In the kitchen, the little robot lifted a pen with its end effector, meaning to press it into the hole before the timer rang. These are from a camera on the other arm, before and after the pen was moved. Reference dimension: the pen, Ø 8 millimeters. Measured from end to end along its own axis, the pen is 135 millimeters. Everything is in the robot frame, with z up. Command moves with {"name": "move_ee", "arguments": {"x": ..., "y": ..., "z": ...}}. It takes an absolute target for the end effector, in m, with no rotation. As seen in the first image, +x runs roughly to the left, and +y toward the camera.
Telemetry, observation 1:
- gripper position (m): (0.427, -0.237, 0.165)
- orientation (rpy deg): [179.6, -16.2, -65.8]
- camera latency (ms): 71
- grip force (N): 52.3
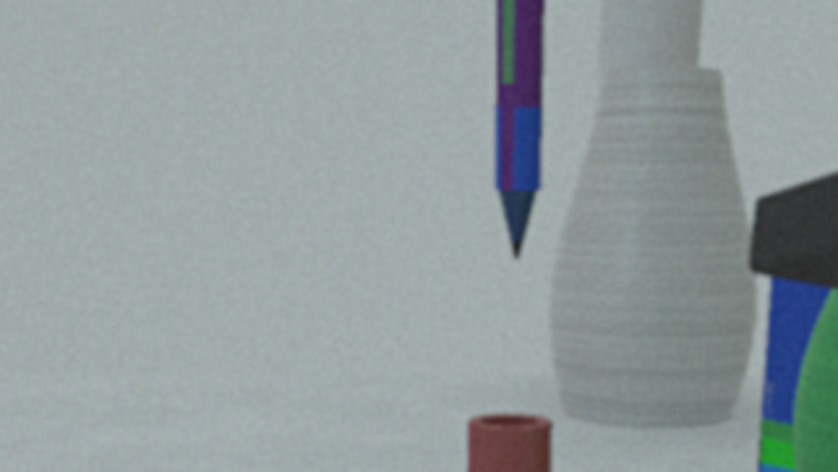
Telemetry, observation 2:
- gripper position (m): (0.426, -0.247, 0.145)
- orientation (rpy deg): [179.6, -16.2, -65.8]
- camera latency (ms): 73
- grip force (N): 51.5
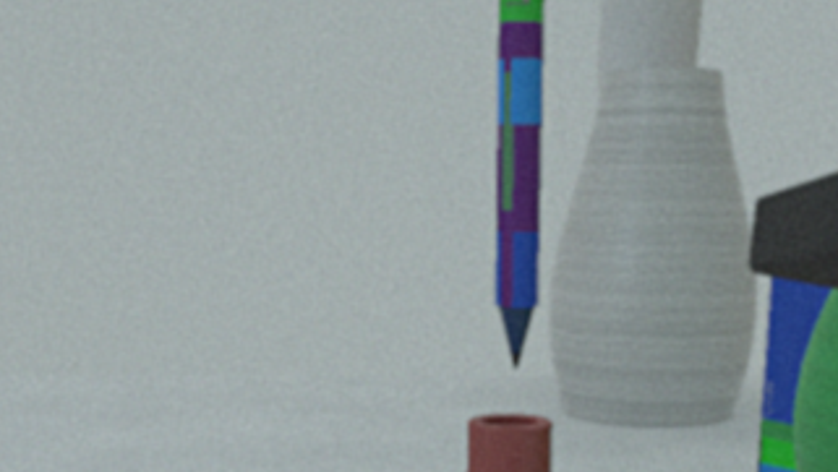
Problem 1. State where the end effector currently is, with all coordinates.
(0.426, -0.247, 0.145)
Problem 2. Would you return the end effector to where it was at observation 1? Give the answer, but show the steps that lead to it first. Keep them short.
Now at (0.426, -0.247, 0.145)
Move by (0.001, 0.010, 0.020)
x: 0.426 + 0.001 = 0.427
y: -0.247 + 0.010 = -0.237
z: 0.145 + 0.020 = 0.165
Answer: {"name": "move_ee", "arguments": {"x": 0.427, "y": -0.237, "z": 0.165}}
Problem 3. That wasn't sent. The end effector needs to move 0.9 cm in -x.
{"name": "move_ee", "arguments": {"x": 0.417, "y": -0.247, "z": 0.145}}
